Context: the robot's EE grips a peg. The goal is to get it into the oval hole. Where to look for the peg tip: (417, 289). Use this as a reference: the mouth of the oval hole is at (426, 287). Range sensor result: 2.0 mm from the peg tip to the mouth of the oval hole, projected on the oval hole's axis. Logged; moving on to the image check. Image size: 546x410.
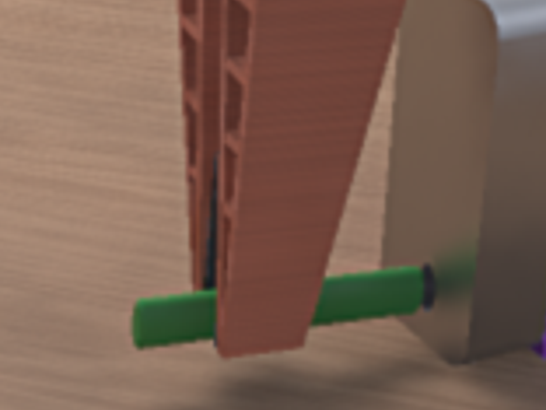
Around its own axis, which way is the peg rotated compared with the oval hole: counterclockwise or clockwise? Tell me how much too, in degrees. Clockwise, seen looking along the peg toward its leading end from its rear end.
Can't tell exactly from this view: somewhere between 14° clockwise and 17° counterclockwise. A closer look or another angle would help.
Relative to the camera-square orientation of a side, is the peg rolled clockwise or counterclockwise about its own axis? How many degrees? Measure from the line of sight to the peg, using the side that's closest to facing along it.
Can't tell exactly from this view: somewhere between 49° clockwise and 18° clockwise. I'd look again from closer, or from another side.
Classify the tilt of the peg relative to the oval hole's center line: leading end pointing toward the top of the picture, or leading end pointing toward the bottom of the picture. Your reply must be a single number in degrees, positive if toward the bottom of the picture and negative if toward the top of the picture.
6
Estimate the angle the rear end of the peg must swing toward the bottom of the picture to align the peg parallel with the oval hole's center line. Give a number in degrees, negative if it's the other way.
6
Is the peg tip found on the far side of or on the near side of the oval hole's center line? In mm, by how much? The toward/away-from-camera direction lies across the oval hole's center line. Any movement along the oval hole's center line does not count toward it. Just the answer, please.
0.0 mm
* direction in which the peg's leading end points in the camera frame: [0.95, -0.09, 0.31]
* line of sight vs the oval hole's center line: 60°
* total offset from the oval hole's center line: 0.1 mm
